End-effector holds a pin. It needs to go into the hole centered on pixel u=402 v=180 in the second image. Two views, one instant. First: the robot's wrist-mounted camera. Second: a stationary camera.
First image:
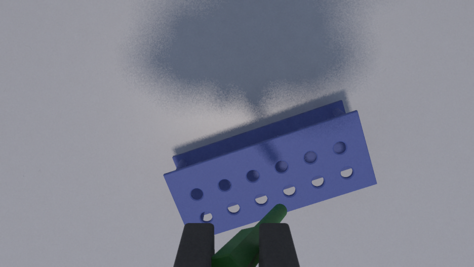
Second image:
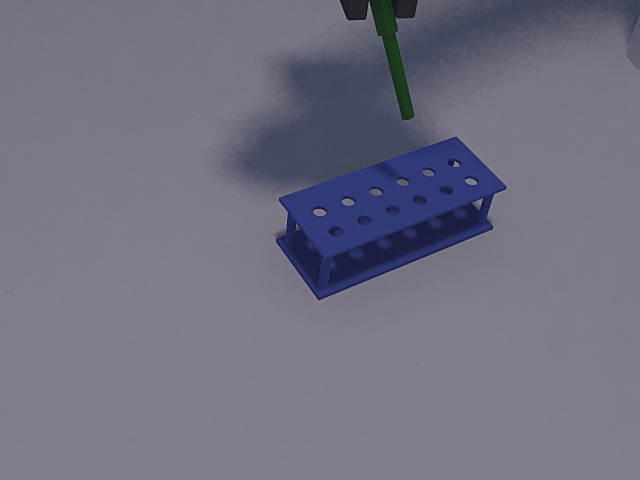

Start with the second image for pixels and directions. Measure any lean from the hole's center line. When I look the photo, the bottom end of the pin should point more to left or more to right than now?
left
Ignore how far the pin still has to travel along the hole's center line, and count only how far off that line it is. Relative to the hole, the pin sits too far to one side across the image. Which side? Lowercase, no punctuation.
left
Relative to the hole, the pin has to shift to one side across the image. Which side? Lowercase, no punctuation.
right
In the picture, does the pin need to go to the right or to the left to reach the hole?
It needs to go to the right.
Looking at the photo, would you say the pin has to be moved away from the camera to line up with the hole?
Yes
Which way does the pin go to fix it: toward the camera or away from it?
Away from the camera, 5.6 mm.
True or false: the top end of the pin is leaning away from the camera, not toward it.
True
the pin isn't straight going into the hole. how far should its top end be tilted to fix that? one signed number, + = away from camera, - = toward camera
-5°
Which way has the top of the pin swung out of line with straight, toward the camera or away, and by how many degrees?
Away from the camera, 5°
